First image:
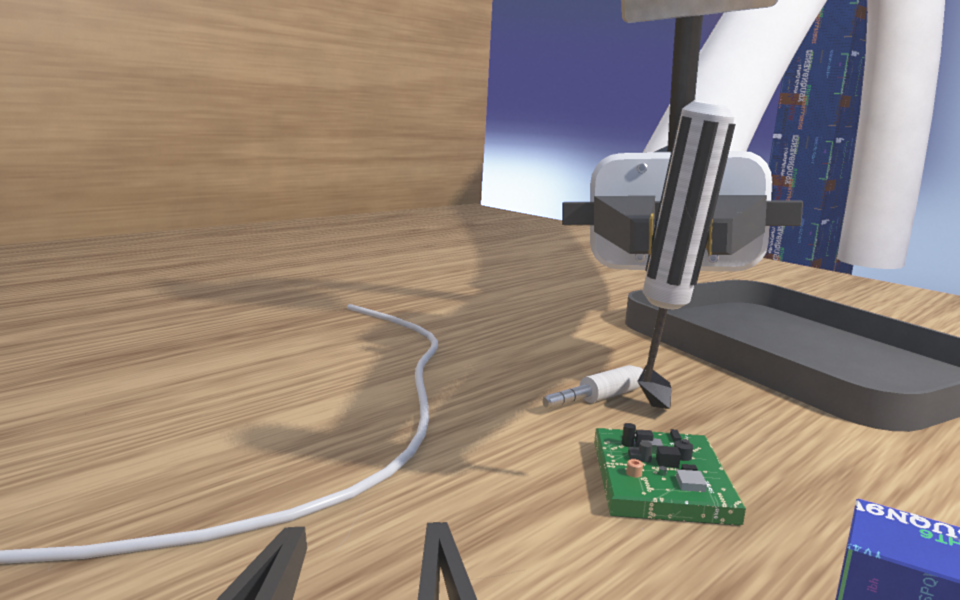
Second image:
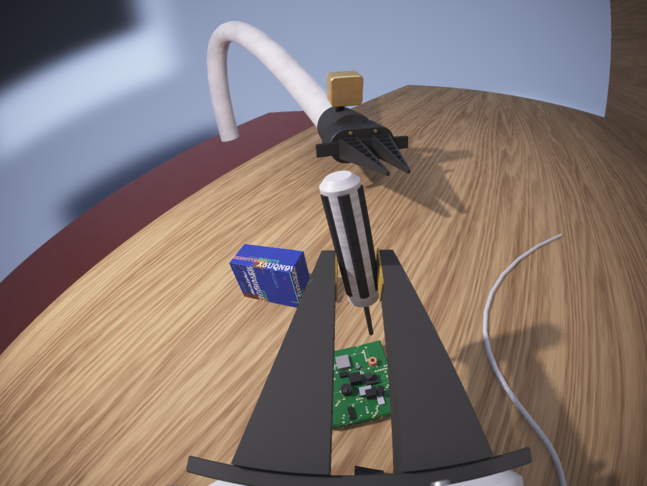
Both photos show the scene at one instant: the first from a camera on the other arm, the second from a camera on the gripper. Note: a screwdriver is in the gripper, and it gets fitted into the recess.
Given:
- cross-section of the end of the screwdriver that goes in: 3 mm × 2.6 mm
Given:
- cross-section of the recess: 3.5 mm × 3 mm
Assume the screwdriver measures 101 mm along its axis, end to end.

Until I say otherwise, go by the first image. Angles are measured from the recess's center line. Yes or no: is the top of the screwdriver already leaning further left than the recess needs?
no

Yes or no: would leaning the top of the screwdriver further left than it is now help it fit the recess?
yes

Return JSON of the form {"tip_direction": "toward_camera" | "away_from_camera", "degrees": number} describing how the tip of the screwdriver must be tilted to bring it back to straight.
{"tip_direction": "toward_camera", "degrees": 3}

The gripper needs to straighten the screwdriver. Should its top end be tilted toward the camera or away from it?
away

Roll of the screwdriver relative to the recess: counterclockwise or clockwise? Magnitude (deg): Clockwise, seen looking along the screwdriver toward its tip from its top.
Can't tell exactly from this view: somewhere between 50° clockwise and 6° counterclockwise. I'd look again from closer, or from another side.

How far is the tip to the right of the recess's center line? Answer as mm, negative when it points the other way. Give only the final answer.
1

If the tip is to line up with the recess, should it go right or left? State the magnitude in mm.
left, 1 mm
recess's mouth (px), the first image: x=635, y=462
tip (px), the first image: x=646, y=380
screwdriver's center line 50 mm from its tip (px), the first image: x=676, y=252
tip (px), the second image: x=371, y=333
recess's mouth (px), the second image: x=372, y=360
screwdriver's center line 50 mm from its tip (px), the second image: x=359, y=272
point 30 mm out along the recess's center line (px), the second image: x=372, y=336
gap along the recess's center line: 34 mm
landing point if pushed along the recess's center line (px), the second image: x=371, y=360
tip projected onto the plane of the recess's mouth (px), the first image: x=636, y=462
